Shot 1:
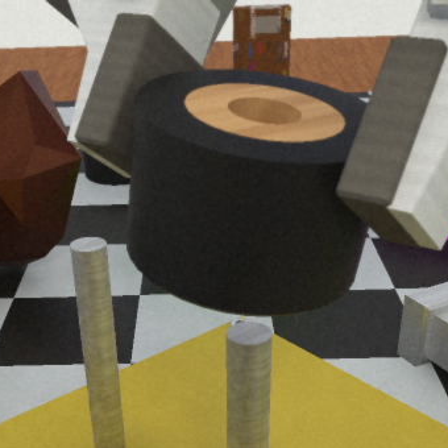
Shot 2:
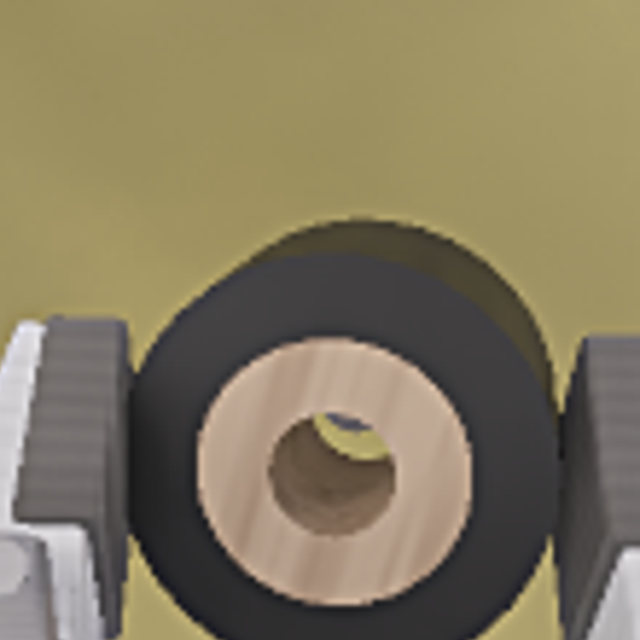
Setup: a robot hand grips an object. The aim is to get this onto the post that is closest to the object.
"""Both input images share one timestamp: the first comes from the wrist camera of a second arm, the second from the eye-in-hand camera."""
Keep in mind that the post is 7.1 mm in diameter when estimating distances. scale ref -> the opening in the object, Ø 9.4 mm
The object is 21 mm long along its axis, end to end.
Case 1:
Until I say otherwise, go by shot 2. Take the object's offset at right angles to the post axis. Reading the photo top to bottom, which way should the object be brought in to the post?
Toward the bottom

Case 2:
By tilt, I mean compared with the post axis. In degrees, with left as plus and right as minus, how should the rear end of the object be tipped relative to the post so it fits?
-9°
